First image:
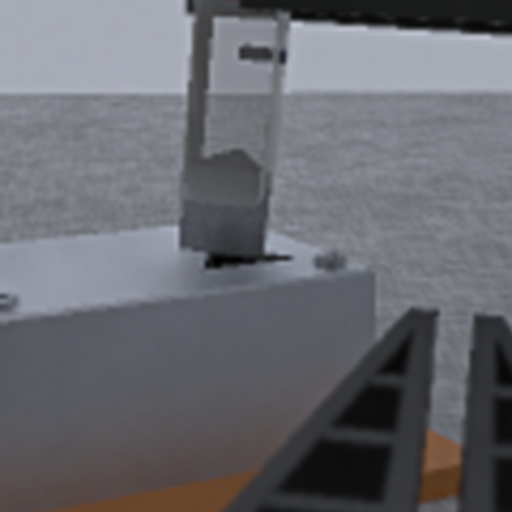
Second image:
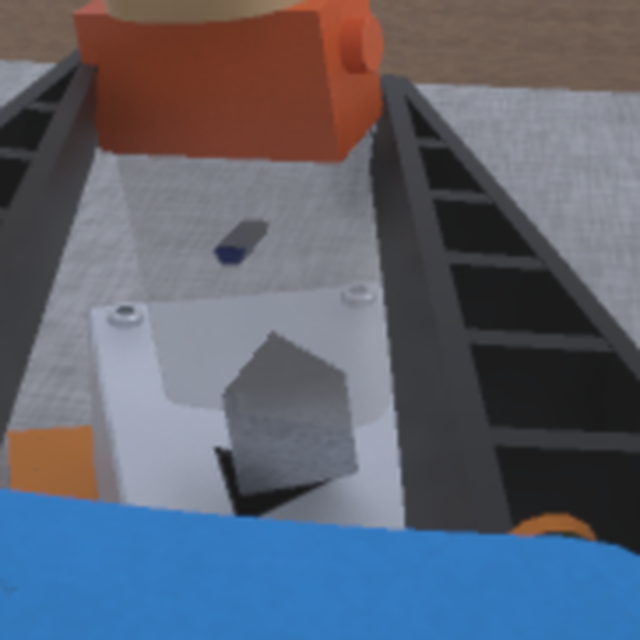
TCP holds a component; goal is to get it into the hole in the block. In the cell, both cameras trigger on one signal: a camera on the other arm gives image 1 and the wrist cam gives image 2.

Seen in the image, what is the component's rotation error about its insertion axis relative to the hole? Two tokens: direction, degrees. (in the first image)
clockwise 36

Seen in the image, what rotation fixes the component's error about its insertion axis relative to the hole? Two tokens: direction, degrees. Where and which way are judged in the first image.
anticlockwise 36

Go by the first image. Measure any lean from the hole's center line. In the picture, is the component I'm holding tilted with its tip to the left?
Yes

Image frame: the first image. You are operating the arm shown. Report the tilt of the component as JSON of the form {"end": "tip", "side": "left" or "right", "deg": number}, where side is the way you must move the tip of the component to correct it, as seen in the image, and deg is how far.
{"end": "tip", "side": "right", "deg": 4}

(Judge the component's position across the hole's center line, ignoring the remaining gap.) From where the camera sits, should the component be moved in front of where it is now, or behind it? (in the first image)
in front

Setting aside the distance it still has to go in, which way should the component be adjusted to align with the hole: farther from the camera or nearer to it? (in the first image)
Nearer

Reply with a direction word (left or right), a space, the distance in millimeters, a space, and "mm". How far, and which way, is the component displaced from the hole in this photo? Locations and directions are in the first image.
left 2.2 mm

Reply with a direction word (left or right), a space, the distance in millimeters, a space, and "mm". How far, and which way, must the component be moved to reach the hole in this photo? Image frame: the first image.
right 2.2 mm

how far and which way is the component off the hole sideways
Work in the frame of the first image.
2.2 mm left

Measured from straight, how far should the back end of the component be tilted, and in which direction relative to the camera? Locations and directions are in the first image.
8°, away from the camera
